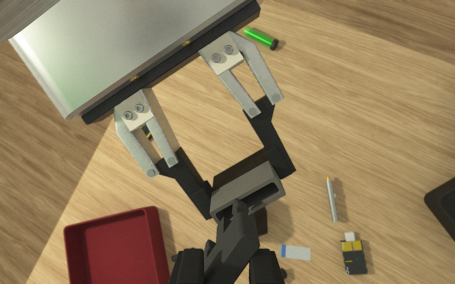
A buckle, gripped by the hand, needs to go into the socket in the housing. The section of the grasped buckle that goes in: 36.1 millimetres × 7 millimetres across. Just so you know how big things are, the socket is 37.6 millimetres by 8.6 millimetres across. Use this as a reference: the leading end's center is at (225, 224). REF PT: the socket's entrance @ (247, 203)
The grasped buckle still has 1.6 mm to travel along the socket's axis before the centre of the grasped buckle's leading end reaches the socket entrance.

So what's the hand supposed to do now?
Swing the buckle's rear end 5° farther from the camera, pivoting on its leading end. Roll it 26° clockwise, as seen from its rear end. Move the buckle 12.7 mm right and 11.1 mm closer to the camera. Then guide it straight in.
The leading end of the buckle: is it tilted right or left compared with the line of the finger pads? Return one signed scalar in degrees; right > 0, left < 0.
0
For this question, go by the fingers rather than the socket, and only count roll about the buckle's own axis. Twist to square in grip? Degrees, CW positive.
-32°
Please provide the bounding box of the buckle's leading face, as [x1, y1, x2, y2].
[205, 197, 246, 249]
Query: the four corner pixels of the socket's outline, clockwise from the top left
(214, 214), (273, 181), (281, 193), (222, 225)
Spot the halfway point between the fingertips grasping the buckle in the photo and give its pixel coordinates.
(226, 264)
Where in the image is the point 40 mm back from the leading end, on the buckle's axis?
(225, 269)
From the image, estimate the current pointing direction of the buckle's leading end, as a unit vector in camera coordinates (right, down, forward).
[-0.01, -0.21, 0.98]
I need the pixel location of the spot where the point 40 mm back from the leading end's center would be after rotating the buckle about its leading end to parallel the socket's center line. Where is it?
(225, 277)
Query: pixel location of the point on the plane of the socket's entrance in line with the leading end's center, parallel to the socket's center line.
(225, 222)
